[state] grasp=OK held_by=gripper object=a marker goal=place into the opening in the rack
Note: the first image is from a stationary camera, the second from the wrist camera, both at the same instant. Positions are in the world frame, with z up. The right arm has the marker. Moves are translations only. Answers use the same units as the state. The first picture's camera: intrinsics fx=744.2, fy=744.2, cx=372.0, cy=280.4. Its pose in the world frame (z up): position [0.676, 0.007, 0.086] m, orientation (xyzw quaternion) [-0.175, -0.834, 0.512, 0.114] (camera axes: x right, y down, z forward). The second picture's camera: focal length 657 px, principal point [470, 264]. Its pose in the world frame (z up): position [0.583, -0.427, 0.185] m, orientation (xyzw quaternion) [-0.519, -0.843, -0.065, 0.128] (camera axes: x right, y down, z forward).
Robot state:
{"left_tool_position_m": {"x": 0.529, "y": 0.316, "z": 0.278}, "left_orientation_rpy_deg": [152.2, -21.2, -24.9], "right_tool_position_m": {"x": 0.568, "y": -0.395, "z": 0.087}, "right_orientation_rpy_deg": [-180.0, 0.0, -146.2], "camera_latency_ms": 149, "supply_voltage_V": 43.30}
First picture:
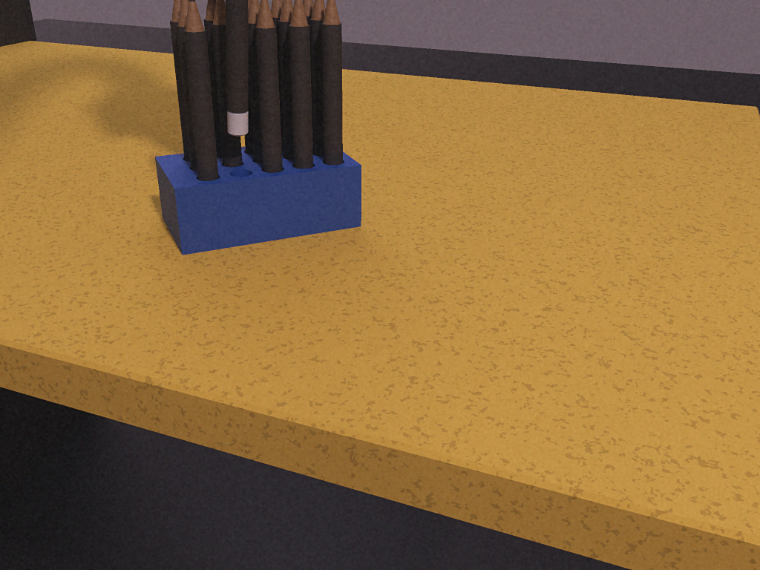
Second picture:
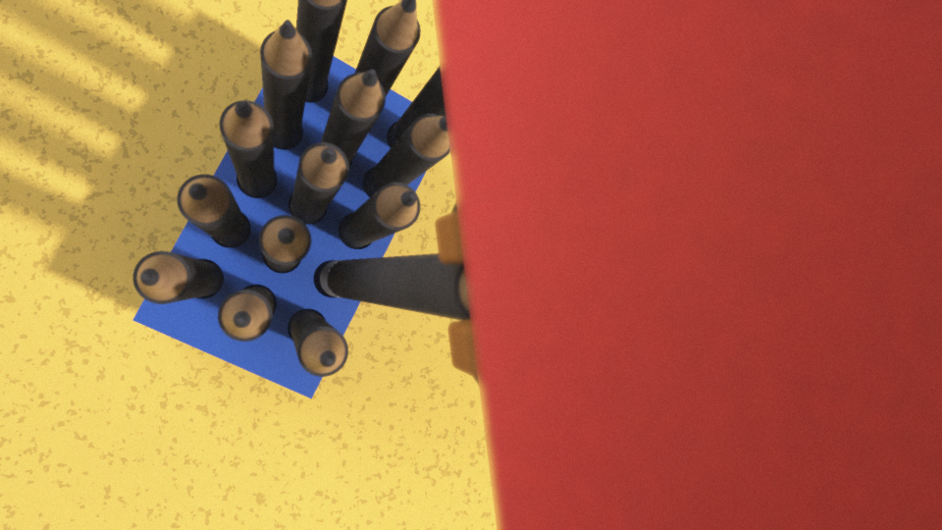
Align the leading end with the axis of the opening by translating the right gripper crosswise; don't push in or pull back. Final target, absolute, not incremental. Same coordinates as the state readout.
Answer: {"x": 0.568, "y": -0.395, "z": 0.087}
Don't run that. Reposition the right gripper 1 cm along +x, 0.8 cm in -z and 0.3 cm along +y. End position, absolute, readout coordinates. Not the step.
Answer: {"x": 0.578, "y": -0.392, "z": 0.079}
